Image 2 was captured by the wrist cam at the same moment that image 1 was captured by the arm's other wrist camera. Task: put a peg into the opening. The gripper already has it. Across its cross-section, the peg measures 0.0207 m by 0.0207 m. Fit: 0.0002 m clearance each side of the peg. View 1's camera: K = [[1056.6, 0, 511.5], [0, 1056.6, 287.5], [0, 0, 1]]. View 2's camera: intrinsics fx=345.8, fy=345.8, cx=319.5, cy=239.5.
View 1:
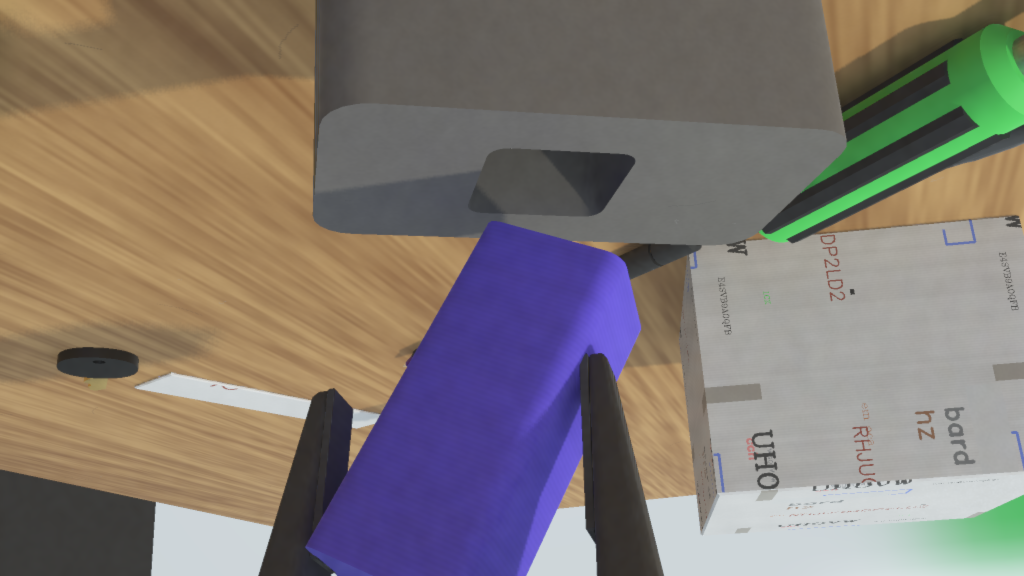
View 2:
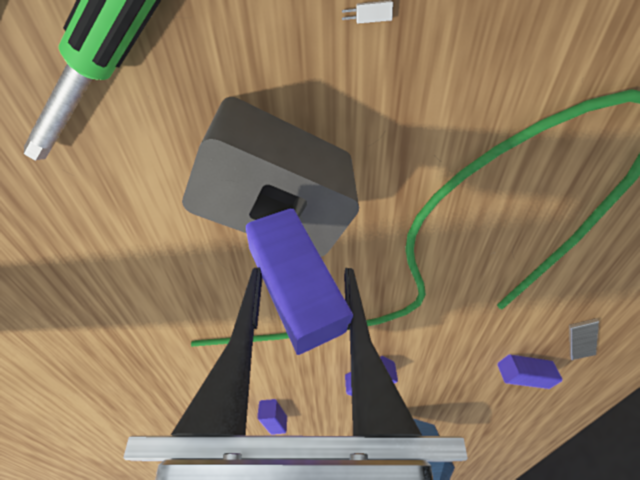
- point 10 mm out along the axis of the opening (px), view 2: (276, 223)
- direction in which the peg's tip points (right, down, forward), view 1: [0.43, -0.80, 0.41]
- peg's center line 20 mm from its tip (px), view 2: (291, 269)
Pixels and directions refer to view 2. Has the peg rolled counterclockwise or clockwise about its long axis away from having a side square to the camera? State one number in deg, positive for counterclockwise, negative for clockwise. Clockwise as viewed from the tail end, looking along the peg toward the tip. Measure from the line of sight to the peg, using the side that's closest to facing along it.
-12
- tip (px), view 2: (271, 230)
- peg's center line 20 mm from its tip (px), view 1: (503, 400)
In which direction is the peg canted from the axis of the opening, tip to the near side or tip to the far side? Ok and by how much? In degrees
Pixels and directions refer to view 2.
10 deg to the near side
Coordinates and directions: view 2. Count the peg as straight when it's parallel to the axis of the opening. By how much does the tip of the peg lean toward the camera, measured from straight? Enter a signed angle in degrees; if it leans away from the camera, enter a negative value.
10°
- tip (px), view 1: (565, 278)
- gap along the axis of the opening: 15 mm
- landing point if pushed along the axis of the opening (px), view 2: (274, 208)
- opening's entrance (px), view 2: (277, 209)
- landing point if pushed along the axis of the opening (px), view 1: (558, 183)
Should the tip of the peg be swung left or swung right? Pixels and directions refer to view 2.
It should be swung right.
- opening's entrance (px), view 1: (548, 184)
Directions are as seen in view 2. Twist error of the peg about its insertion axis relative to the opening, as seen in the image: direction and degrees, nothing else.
counterclockwise 27°
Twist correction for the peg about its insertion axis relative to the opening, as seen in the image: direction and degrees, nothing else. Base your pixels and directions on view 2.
clockwise 27°
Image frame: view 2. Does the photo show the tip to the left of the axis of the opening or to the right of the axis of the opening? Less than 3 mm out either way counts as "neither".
neither
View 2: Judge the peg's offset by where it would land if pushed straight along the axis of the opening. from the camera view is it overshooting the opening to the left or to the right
to the left
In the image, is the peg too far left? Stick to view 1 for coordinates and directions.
No
